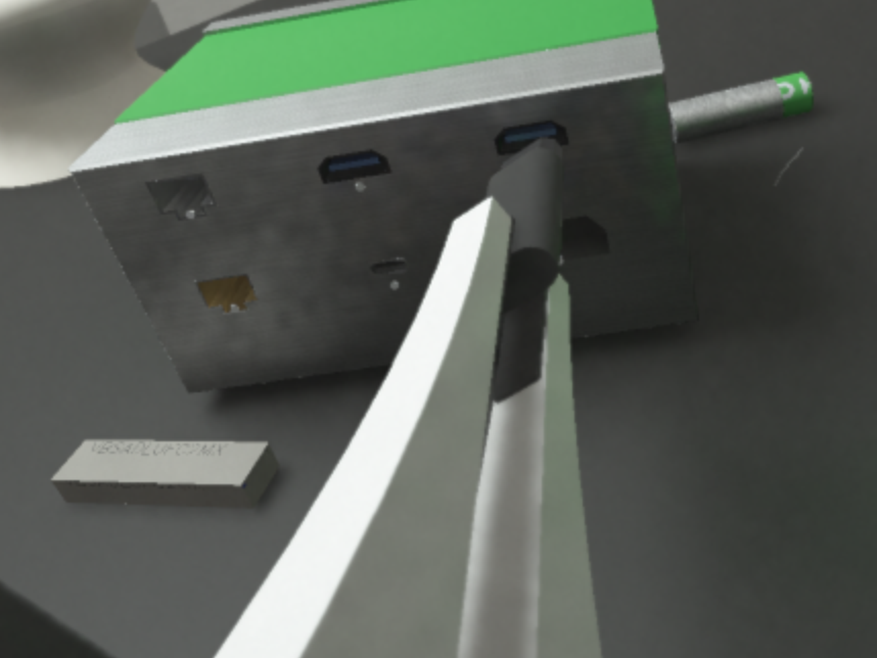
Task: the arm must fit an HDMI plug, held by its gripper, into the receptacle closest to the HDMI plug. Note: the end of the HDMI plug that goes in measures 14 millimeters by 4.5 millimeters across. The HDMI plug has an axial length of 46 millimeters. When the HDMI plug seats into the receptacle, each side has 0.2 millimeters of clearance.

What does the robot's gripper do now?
Twist the HDMI plug 25° clockwise, as seen from its rear end. Then guide it straight in.
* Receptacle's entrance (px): (530, 137)
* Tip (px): (528, 158)
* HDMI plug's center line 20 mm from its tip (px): (522, 204)
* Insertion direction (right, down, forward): [0.00, -0.51, 0.86]
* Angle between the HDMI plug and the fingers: 1°
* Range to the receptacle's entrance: 19.4 cm
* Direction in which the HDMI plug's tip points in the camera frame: [0.00, -0.48, 0.88]
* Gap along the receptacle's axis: 1.00 cm
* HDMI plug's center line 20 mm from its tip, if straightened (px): (523, 206)
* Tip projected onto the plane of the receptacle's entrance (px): (530, 136)
